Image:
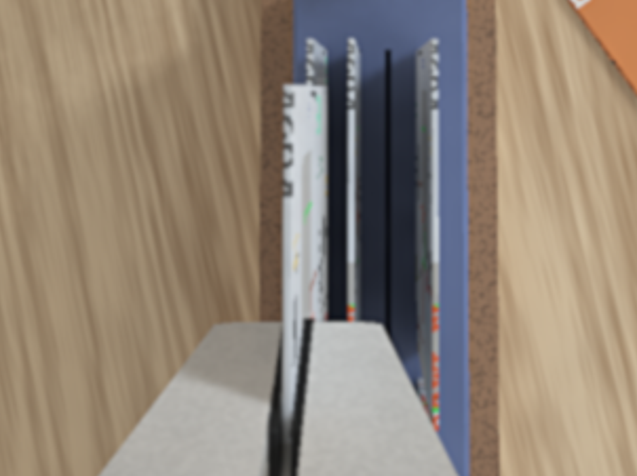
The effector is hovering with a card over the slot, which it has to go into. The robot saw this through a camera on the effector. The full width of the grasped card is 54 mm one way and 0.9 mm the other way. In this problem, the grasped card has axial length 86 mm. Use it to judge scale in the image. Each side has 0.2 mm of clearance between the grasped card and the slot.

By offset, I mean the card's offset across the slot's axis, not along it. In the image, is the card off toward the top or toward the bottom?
Bottom

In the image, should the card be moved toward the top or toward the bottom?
Top

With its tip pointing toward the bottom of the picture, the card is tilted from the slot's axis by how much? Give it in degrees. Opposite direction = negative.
0.0

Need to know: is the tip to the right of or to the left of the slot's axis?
left

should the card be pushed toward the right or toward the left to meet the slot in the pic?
toward the right
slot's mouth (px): (388, 199)
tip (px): (323, 258)
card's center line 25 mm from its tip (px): (317, 284)
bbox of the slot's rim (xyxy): [384, 55, 391, 345]
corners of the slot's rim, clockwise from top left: (384, 55), (391, 55), (391, 345), (384, 345)
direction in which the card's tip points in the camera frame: [0.00, 0.07, 1.00]
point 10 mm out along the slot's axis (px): (388, 204)
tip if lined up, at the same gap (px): (390, 216)
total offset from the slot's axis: 12 mm
